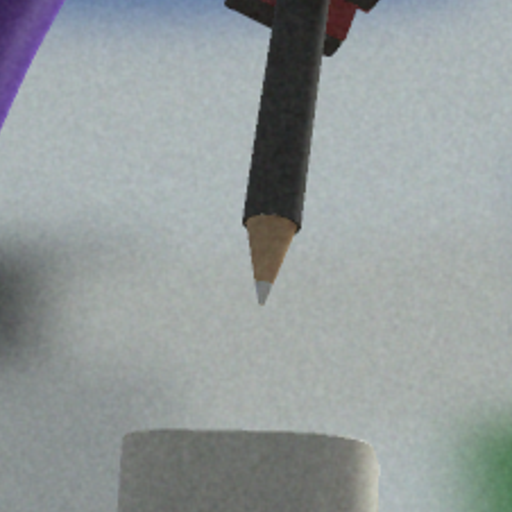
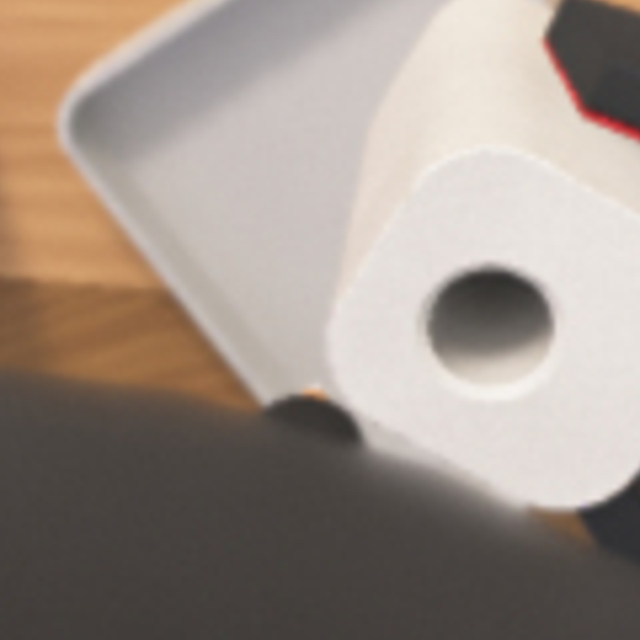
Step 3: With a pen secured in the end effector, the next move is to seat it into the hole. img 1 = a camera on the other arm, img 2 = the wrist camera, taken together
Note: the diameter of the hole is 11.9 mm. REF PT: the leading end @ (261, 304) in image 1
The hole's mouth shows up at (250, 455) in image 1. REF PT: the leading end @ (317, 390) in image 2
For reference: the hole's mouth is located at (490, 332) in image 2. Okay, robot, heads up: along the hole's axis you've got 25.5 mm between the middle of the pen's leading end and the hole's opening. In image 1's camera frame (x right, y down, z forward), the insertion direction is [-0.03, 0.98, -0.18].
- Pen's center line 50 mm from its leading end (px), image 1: (297, 37)
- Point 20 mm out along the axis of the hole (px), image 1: (259, 309)
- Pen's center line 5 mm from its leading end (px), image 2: (312, 412)
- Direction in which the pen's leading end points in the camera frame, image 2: [-0.02, -0.20, 0.98]
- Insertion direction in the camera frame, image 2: [0.00, -0.25, 0.97]
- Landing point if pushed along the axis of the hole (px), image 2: (339, 278)
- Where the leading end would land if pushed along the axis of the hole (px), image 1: (252, 469)
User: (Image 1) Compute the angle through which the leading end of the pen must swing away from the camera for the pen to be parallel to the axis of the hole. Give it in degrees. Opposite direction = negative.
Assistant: 0
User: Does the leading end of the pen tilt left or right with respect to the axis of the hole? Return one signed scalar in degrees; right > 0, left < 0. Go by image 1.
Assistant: -3
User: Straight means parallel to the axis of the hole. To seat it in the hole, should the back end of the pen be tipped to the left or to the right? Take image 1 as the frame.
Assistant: left
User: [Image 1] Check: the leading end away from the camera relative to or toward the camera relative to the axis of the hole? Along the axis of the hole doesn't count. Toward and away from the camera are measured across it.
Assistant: Away
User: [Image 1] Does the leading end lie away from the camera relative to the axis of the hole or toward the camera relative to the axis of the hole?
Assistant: Away
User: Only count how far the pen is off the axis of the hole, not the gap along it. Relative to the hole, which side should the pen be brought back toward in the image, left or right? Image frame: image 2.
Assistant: Right
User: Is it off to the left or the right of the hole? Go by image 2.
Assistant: left
